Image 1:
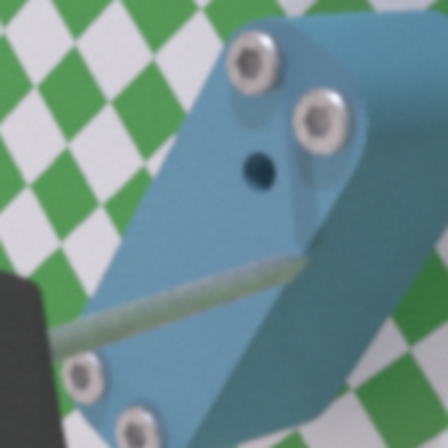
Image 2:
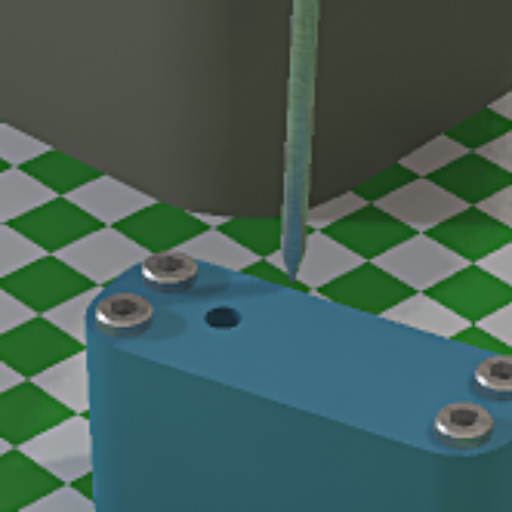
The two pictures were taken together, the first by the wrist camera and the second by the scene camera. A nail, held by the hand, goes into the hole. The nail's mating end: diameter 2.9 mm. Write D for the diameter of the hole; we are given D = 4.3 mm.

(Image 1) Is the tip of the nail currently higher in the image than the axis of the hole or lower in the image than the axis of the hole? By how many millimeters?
9.6 mm lower

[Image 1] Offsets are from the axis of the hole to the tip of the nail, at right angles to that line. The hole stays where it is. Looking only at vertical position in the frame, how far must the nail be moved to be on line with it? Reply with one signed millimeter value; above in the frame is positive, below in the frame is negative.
+9.6 mm

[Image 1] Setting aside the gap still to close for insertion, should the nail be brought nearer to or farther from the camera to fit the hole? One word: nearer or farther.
farther

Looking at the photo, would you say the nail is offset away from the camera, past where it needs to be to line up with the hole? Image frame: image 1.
No

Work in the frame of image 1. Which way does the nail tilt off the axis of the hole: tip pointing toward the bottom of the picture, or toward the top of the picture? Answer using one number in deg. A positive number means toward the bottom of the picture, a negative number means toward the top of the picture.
-3.7

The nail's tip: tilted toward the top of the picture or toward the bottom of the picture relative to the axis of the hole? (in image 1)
Up

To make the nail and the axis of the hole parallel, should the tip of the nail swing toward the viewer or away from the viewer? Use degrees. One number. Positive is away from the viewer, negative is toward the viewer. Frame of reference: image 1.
-2.8
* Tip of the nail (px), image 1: (308, 259)
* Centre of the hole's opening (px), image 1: (259, 172)
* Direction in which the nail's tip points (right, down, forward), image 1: [0.71, -0.18, 0.68]
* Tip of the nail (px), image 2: (291, 282)
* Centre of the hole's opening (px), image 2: (223, 317)
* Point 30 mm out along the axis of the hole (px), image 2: (219, 96)
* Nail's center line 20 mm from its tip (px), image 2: (299, 132)
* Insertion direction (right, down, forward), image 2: [-0.06, 0.82, 0.58]
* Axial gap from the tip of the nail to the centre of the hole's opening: 0.2 mm
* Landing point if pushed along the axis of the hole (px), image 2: (291, 283)
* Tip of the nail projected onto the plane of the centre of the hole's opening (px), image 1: (309, 259)
